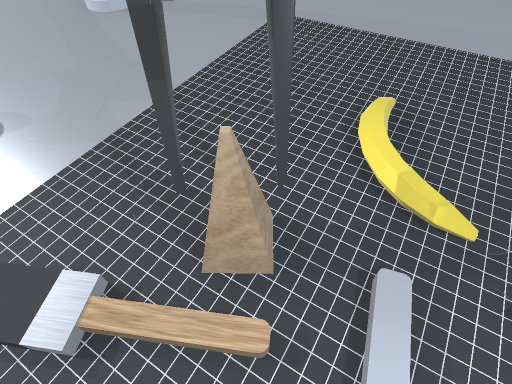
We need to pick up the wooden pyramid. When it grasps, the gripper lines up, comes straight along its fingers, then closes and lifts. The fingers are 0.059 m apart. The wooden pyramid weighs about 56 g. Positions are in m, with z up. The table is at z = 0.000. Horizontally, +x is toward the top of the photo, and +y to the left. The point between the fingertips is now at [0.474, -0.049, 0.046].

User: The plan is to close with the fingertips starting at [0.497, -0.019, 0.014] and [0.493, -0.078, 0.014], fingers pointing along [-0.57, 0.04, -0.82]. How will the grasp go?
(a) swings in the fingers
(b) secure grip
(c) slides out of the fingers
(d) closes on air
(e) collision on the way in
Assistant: d
